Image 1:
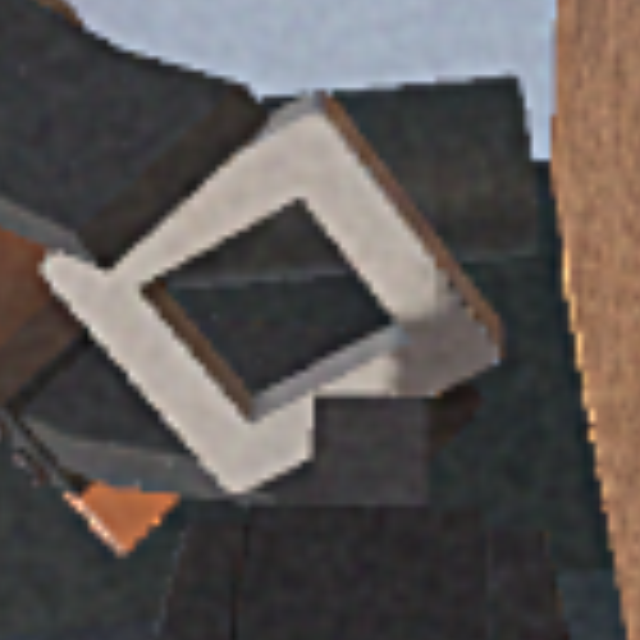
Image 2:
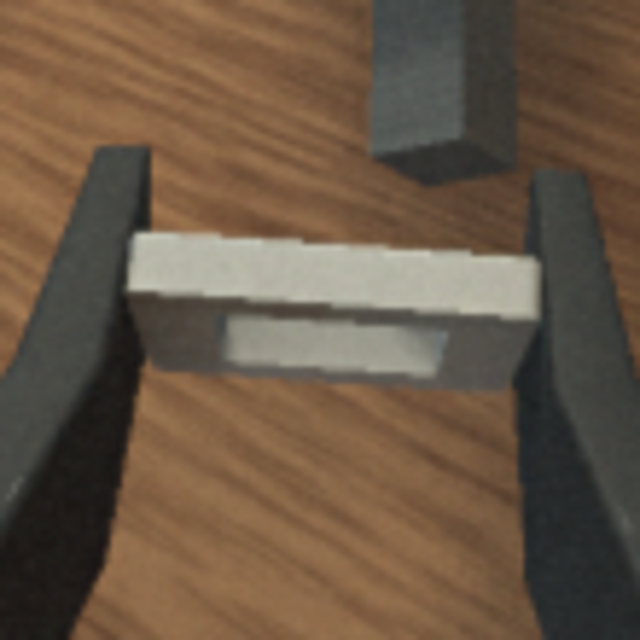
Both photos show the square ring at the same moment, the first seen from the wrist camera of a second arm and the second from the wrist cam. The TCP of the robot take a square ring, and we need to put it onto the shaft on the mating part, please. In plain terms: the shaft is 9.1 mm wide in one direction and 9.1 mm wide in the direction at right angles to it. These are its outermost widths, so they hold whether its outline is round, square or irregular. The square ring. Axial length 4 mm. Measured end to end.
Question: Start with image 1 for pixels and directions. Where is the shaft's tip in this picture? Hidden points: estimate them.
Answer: (368, 441)
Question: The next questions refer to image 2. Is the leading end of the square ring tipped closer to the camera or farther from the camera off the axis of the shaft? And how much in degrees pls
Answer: closer, 3.2°
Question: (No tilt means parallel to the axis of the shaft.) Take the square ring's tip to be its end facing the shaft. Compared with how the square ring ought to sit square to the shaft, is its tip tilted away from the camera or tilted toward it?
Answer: Toward it
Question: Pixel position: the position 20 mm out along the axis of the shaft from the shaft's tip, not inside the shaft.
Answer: (441, 406)
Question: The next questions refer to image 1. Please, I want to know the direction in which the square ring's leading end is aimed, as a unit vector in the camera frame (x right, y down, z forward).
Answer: [-0.01, 0.48, -0.87]
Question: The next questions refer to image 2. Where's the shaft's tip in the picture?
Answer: (443, 163)
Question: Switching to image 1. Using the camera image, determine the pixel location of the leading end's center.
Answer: (274, 314)
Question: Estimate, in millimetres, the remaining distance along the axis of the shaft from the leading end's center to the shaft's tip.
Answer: 12.4 mm
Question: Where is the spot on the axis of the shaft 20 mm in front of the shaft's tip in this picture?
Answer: (371, 319)
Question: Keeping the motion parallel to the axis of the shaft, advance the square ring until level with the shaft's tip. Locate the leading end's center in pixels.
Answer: (266, 390)
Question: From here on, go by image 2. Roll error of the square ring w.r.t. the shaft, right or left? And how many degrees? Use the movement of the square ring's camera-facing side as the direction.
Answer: right, 34.6°
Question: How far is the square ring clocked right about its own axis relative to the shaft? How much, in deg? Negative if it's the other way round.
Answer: 34.6
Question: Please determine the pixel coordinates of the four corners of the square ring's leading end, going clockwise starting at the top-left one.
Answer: (131, 229), (543, 258), (505, 342), (157, 319)
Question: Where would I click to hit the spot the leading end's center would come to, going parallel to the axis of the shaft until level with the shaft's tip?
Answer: (340, 141)
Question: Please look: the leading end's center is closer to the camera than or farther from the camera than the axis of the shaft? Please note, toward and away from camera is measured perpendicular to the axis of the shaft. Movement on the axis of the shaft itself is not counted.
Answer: closer
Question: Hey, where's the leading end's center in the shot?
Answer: (334, 291)
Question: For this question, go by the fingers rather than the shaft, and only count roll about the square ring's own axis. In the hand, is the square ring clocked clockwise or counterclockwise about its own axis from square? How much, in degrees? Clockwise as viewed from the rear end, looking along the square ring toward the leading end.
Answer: 0.0°
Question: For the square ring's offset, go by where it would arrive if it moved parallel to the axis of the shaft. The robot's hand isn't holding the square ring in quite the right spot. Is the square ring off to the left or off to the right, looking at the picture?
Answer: It's off to the left.
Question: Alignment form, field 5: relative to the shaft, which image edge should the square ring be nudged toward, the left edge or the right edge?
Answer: Right edge
